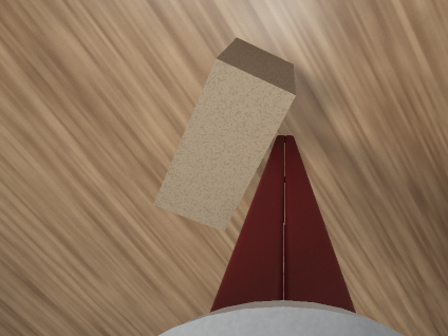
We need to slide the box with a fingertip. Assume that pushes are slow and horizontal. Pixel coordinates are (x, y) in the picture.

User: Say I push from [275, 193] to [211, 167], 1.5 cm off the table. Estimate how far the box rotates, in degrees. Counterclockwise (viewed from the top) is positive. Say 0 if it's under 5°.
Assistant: -27
